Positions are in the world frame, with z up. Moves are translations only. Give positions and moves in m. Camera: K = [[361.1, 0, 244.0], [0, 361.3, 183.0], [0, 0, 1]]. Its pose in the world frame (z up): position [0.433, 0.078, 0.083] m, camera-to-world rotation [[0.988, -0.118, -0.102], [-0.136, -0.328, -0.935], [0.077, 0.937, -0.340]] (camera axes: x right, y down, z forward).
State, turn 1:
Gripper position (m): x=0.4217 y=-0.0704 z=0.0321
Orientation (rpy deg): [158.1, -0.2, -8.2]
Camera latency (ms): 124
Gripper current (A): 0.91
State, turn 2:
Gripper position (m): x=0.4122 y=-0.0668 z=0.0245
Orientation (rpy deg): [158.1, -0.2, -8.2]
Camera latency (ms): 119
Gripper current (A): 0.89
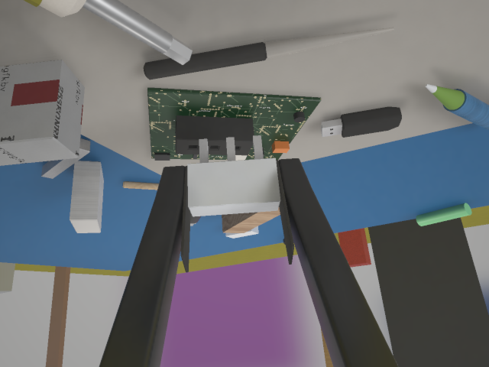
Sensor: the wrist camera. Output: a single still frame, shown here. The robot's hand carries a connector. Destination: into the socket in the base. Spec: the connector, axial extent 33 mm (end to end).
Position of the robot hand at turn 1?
x=0.4217 y=-0.0704 z=0.0321
